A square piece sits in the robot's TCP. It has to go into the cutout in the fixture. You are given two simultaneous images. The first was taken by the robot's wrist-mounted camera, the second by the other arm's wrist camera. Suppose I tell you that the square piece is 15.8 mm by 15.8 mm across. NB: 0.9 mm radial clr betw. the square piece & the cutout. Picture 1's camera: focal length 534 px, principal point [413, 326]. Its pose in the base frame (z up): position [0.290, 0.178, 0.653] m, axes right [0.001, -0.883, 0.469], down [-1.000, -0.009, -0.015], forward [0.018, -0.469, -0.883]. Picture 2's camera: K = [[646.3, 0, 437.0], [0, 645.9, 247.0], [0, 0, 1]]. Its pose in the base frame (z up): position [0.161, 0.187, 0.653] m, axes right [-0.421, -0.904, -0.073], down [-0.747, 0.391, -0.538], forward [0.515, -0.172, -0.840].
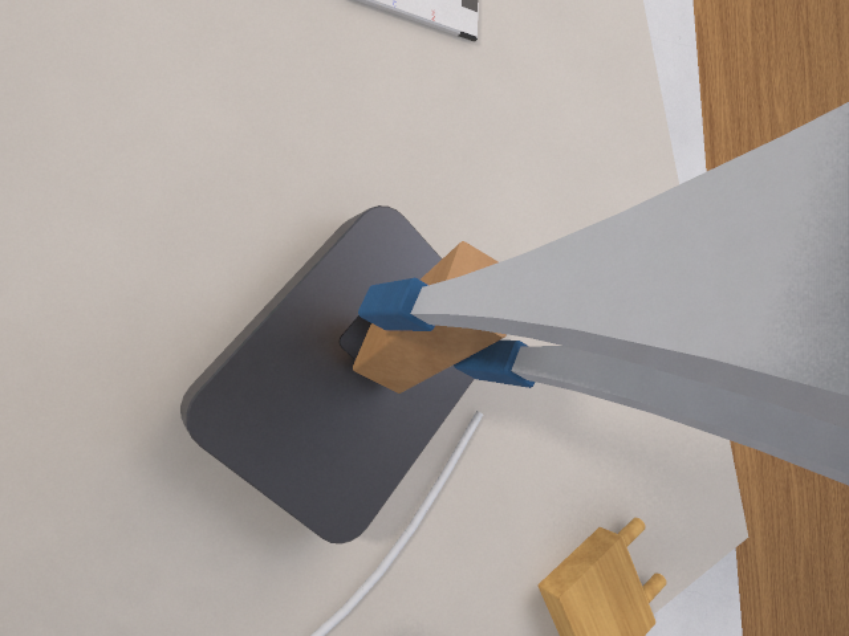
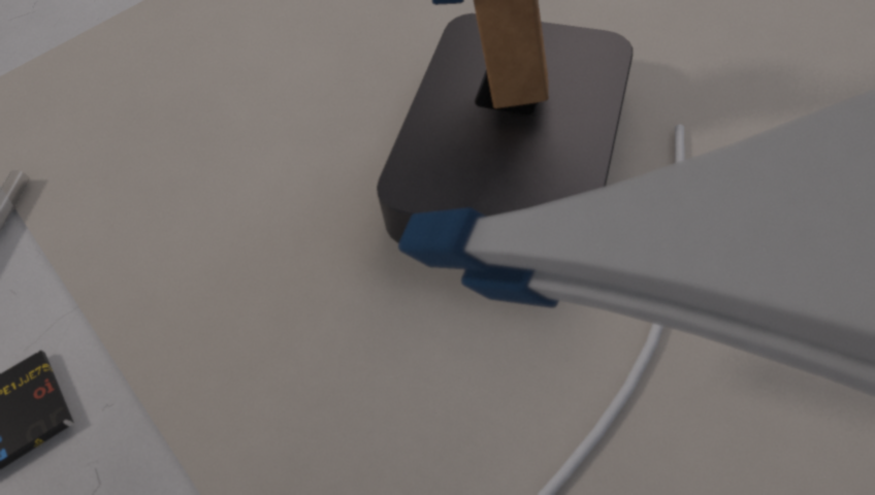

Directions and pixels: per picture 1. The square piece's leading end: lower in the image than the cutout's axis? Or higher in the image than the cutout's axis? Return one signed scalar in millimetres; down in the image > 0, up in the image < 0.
5.2

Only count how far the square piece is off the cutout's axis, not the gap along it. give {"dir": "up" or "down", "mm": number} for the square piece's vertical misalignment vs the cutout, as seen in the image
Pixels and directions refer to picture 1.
{"dir": "down", "mm": 5.2}

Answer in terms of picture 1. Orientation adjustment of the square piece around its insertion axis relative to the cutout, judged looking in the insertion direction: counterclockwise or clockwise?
clockwise

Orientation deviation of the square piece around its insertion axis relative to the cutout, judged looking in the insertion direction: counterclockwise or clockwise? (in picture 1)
counterclockwise

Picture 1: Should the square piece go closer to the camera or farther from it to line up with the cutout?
Closer

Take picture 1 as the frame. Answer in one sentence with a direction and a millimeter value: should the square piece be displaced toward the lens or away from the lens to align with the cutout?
It should be displaced 1.1 mm toward the lens.

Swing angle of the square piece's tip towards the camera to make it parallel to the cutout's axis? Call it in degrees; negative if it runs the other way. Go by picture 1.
3.0

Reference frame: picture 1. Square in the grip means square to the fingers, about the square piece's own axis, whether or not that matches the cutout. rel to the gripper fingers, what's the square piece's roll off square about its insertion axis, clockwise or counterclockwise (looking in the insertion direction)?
clockwise

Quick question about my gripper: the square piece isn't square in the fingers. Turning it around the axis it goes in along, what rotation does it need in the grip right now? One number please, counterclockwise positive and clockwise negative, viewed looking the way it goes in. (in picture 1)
4.2°
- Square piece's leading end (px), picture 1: [386, 358]
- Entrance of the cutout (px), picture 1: [378, 339]
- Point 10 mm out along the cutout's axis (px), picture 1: [394, 339]
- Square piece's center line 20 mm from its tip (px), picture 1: [416, 336]
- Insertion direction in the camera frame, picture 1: [-0.47, 0.01, 0.88]
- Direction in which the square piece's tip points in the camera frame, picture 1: [-0.42, 0.32, 0.85]
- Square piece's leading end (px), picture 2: [521, 90]
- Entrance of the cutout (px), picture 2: [510, 89]
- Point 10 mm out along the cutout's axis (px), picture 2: [511, 63]
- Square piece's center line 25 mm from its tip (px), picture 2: [508, 8]
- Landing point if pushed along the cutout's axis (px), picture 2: [520, 99]
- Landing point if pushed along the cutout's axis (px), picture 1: [381, 357]
